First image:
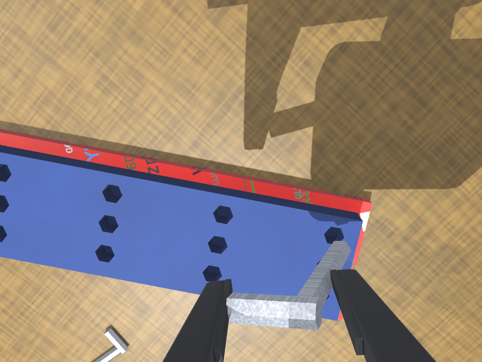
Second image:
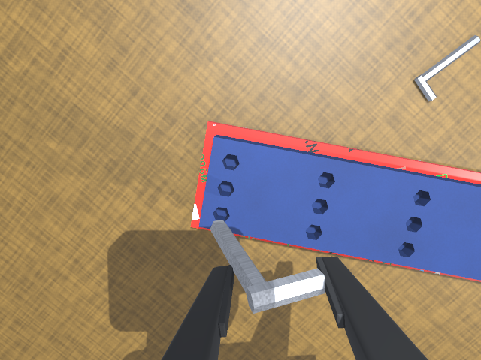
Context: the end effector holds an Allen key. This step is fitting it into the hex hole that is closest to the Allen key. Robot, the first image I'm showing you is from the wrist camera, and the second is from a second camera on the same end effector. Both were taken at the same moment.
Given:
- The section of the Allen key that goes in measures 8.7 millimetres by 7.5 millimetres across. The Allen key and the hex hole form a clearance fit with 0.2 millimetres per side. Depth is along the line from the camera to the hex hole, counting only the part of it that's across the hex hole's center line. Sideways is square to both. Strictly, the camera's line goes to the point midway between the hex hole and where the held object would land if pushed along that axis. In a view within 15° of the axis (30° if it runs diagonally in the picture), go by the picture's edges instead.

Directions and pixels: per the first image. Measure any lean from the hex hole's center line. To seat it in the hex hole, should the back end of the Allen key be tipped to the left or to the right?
right

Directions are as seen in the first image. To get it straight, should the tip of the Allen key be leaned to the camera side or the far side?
Lean it 12° to the camera side.

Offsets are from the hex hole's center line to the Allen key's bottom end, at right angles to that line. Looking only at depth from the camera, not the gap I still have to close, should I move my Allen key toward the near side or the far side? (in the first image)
Toward the far side.

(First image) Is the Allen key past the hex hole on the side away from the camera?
No

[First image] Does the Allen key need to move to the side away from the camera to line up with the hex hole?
Yes

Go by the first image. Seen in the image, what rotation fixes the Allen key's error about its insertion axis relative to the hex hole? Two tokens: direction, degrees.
clockwise 17

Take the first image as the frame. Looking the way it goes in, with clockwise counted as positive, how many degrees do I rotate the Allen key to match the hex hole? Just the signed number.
+17
